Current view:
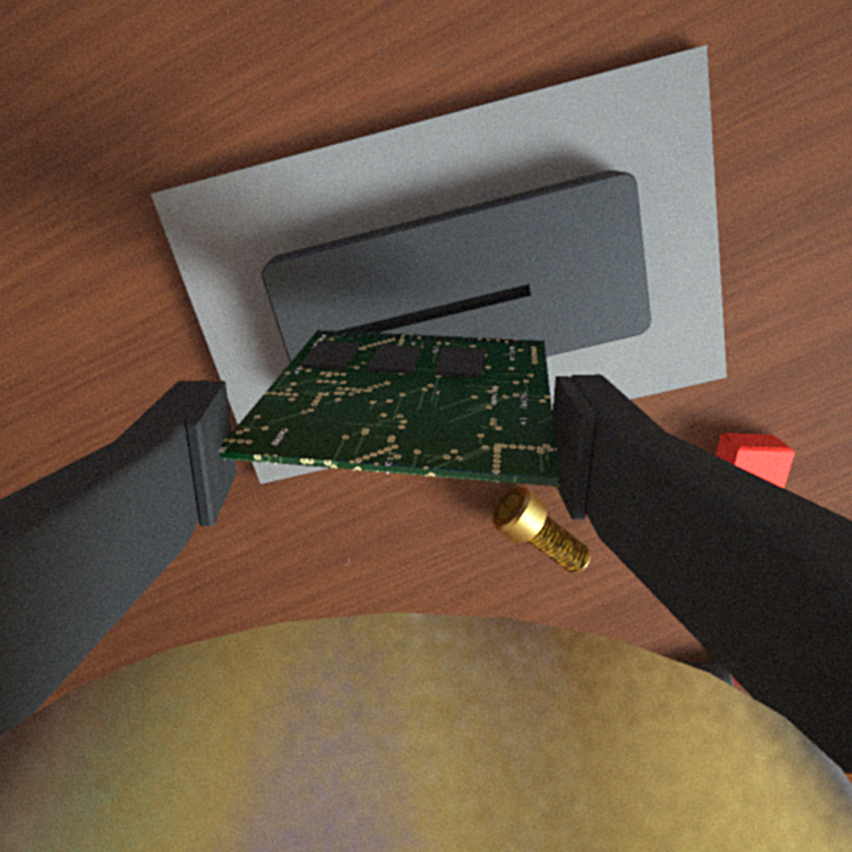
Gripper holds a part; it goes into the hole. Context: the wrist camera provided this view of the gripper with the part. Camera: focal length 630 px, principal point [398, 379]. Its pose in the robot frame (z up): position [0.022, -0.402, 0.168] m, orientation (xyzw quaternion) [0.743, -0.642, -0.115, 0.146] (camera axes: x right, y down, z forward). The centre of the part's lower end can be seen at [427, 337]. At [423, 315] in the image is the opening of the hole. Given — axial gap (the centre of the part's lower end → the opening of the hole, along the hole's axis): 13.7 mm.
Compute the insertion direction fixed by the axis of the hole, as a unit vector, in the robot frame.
[0.00, 0.00, -1.00]
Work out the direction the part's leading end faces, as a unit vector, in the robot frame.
[0.08, -0.18, -0.98]
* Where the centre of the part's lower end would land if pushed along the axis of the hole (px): [424, 321]
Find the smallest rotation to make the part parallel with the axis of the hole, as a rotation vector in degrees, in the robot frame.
[10, 5, 0]
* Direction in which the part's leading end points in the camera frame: [0.17, -0.41, 0.90]
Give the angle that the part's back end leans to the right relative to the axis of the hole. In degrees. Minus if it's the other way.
-11
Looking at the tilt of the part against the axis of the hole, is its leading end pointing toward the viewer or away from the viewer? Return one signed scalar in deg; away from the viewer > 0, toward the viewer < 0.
-1
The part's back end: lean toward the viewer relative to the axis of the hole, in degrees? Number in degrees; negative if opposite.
-1
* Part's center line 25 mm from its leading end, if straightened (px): [435, 376]
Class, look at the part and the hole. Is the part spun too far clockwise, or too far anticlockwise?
clockwise
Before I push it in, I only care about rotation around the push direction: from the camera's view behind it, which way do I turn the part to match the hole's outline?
Counterclockwise
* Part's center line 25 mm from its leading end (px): [411, 381]
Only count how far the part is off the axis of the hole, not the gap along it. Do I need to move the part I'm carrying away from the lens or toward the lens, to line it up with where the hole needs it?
I need to move it toward the lens.
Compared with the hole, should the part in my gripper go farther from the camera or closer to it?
It should go closer to the camera.
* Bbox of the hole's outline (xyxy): [317, 283, 531, 347]
